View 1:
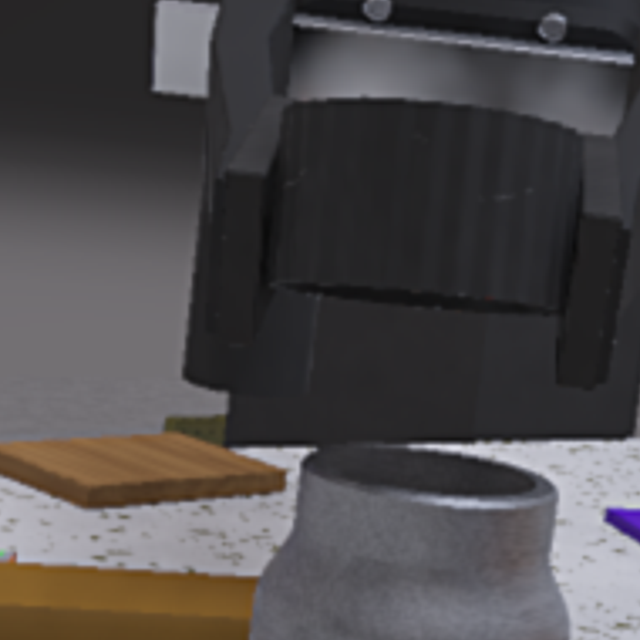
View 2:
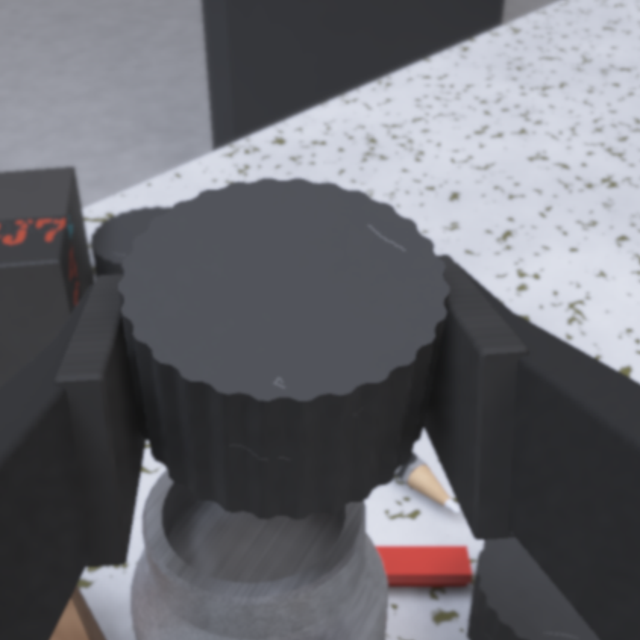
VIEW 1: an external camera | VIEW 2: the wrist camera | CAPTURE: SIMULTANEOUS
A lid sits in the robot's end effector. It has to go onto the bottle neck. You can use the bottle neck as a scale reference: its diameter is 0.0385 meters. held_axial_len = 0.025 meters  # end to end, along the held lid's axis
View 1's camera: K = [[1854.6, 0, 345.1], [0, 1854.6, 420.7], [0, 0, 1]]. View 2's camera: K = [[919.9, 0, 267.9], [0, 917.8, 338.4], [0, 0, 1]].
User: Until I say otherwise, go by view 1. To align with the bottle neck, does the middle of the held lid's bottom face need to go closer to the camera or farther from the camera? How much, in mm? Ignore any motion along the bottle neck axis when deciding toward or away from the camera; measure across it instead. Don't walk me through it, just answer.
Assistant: 0.6 mm closer
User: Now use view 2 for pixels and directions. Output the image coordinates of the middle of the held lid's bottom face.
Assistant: [281, 397]
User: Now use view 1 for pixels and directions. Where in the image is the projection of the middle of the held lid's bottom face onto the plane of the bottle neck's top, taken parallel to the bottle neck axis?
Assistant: [394, 465]
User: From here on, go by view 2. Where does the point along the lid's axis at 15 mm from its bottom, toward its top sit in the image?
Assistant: [282, 329]
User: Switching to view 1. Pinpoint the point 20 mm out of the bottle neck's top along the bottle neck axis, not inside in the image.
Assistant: [447, 337]
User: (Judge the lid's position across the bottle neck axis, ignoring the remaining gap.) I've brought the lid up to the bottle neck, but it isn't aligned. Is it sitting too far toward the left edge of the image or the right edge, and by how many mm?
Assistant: The left edge, 5.3 mm
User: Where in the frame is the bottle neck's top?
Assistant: [430, 470]
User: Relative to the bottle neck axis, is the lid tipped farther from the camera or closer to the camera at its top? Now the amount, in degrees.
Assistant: 9° farther
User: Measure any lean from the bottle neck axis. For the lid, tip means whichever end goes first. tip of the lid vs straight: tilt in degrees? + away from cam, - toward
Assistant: -9°
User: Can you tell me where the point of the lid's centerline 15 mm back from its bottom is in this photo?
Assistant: [425, 196]
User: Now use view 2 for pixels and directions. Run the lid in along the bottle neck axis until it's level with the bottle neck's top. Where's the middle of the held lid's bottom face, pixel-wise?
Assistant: [285, 508]
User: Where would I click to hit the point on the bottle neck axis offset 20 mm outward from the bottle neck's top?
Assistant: [247, 421]
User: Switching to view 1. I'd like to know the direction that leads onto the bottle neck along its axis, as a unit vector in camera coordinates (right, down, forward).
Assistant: [-0.12, 0.98, 0.17]
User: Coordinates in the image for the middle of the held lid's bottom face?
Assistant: [415, 299]
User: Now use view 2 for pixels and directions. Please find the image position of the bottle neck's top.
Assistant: [253, 508]
